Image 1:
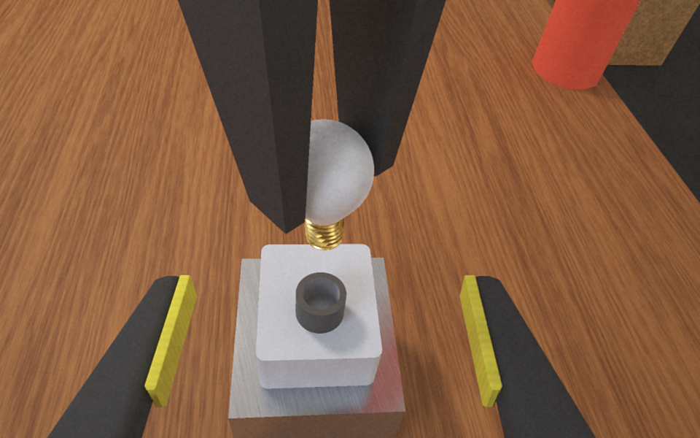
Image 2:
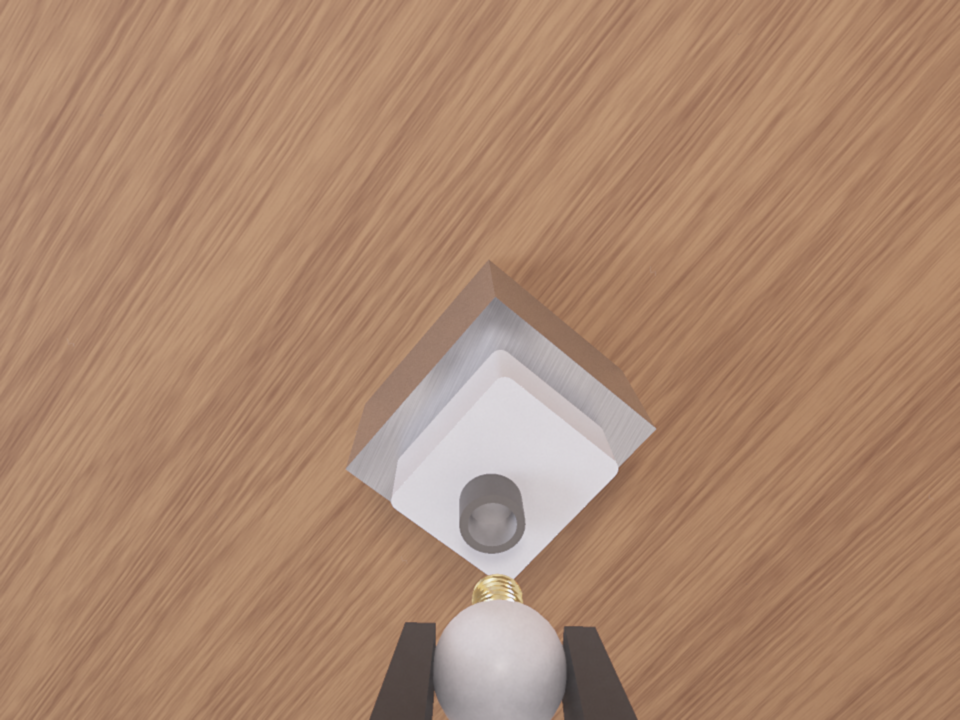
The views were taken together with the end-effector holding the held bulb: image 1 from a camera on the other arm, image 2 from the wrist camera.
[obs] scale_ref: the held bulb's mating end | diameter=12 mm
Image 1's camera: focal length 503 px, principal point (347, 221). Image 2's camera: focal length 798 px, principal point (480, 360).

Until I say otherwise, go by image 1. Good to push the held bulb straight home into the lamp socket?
Not yet. Swing the held bulb's tail end 3.3° to the right, pivoting on its leading end. Then guide it straight in.
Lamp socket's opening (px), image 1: (321, 293)
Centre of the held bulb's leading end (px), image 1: (324, 236)
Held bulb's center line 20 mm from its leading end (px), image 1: (324, 191)
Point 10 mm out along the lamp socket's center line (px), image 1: (322, 277)
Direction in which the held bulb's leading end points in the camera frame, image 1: [-0.02, 0.67, 0.74]
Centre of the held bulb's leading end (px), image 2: (497, 594)
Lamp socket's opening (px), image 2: (492, 524)
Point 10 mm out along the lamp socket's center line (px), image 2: (493, 544)
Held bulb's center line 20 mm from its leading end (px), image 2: (498, 646)
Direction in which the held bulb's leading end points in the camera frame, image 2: [0.00, -0.27, 0.96]
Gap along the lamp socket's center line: 32.4 mm
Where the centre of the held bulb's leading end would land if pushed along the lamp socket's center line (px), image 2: (491, 524)
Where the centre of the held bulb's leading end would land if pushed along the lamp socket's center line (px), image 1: (320, 293)
